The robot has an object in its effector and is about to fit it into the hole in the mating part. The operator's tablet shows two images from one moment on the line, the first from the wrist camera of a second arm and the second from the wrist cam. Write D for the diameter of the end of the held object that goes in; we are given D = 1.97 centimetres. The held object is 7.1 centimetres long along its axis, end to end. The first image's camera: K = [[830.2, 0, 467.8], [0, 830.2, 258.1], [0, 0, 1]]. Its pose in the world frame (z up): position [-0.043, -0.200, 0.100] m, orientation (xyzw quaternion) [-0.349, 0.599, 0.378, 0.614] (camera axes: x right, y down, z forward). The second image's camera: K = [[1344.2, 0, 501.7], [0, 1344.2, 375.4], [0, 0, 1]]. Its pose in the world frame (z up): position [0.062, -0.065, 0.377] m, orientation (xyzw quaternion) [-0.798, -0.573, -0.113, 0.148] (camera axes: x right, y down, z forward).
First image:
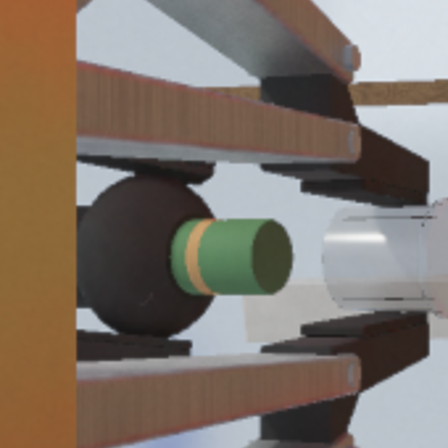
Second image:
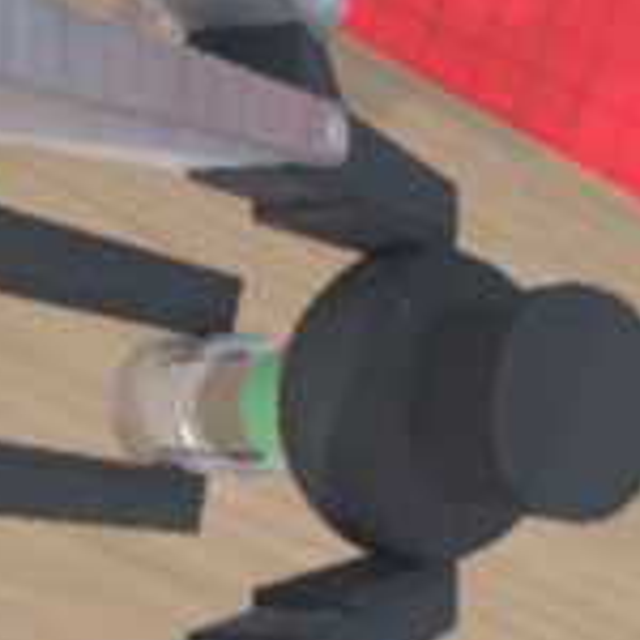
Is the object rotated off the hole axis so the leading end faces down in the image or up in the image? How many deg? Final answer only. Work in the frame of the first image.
0 degrees
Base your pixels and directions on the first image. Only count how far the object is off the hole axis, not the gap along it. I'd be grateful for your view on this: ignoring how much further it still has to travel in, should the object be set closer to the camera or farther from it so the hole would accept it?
farther
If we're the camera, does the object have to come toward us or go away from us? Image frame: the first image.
away from us
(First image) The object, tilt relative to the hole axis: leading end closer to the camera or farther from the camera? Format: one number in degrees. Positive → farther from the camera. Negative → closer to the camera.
0
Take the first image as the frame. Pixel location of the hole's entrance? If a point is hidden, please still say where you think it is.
x=348, y=258
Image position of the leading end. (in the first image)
x=273, y=256
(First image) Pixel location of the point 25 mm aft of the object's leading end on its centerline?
x=193, y=257
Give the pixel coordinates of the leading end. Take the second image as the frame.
x=291, y=404
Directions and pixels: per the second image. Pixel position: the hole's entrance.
x=249, y=405
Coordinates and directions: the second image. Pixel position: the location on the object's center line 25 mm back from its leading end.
x=375, y=404
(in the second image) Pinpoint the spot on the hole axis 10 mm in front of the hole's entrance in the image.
x=276, y=405
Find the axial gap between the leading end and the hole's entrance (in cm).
2.0
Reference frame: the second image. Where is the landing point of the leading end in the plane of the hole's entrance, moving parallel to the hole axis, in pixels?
x=234, y=404
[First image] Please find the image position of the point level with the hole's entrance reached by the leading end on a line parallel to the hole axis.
x=342, y=256
